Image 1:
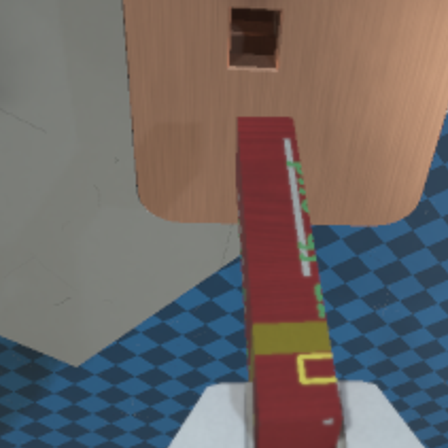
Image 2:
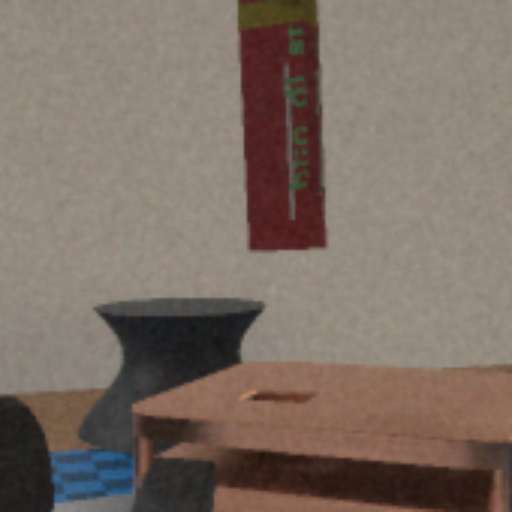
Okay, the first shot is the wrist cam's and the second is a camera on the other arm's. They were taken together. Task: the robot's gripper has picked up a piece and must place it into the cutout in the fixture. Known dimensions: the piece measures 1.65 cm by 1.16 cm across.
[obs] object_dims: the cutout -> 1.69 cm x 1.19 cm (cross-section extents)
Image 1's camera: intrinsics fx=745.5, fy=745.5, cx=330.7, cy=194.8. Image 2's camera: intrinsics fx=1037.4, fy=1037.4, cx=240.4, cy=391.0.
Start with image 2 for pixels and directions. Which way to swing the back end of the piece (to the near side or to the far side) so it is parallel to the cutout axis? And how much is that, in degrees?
3.0° to the near side
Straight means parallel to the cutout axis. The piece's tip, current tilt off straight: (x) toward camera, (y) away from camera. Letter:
x
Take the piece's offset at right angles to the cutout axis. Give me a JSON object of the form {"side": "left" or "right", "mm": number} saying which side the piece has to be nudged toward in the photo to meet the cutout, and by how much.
{"side": "left", "mm": 2.6}
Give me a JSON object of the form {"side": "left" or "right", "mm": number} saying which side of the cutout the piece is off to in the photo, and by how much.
{"side": "right", "mm": 2.6}
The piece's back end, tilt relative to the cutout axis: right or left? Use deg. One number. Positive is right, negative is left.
-2.0
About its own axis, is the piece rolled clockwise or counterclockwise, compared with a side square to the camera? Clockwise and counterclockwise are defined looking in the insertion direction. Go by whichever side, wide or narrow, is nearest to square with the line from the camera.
Clockwise
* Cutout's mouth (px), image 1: [254, 40]
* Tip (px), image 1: [263, 148]
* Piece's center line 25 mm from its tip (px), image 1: [272, 230]
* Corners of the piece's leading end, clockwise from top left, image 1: [237, 117], [293, 117], [287, 177], [235, 177]
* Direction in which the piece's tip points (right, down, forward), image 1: [-0.14, -0.67, 0.73]
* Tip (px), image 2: [288, 250]
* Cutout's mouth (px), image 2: [279, 396]
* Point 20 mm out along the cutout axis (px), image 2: [278, 319]
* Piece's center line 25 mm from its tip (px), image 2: [283, 148]
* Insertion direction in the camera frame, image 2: [0.02, 0.98, 0.19]
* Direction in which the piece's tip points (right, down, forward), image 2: [0.05, 0.99, 0.14]
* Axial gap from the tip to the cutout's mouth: 37.5 mm
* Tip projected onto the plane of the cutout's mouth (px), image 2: [289, 395]
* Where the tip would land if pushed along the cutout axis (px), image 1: [258, 48]
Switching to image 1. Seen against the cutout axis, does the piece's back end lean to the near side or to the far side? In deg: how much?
2.8° to the near side
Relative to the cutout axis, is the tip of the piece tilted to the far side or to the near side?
Far side
